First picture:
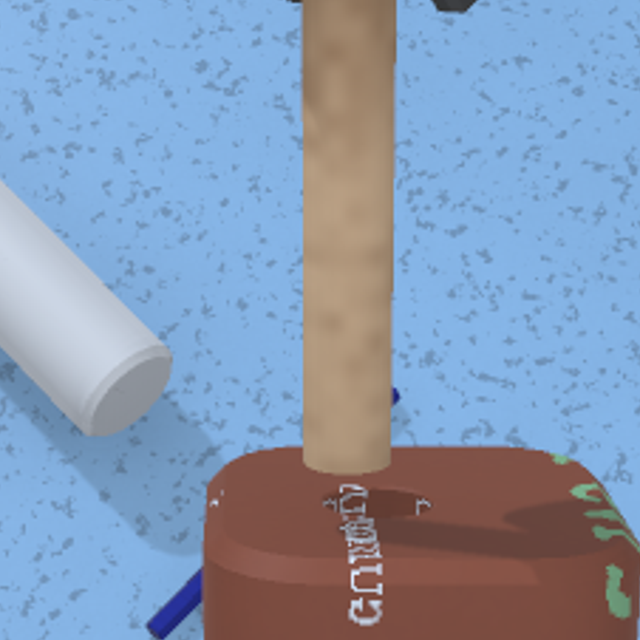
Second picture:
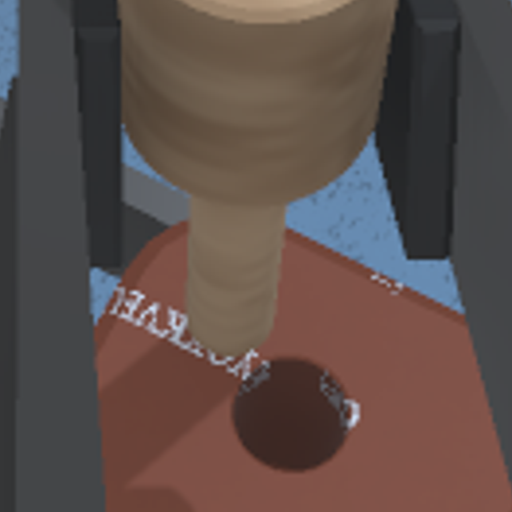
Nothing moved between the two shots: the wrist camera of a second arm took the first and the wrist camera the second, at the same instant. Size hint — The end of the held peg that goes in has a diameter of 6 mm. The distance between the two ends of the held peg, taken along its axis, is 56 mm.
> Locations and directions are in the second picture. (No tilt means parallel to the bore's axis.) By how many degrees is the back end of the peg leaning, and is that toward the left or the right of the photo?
2°, toward the left.
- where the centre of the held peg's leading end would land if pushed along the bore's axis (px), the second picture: (225, 338)
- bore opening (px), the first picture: (378, 501)

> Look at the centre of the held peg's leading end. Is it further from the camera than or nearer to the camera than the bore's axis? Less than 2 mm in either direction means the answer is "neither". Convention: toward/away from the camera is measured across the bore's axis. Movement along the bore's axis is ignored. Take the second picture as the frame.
further

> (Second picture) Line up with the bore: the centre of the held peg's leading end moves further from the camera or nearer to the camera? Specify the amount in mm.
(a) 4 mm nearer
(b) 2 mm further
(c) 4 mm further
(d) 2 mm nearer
a
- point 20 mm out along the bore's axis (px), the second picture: (315, 308)
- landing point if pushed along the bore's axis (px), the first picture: (346, 526)
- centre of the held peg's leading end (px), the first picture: (347, 461)

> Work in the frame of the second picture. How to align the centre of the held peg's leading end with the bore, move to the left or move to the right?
right

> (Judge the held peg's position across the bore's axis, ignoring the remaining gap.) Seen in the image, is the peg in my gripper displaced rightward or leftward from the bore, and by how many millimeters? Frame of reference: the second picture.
Leftward, 5 mm
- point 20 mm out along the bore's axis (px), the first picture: (384, 224)
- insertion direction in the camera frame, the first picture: [0.00, 0.95, 0.31]

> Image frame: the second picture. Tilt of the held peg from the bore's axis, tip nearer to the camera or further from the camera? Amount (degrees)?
nearer, 1 degree
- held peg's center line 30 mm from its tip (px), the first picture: (349, 9)
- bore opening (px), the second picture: (291, 413)
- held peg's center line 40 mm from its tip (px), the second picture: (251, 36)
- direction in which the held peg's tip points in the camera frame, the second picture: [0.01, 0.56, 0.83]
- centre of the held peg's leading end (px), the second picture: (229, 314)

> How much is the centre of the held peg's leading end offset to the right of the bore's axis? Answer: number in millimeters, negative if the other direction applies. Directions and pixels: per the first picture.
-2
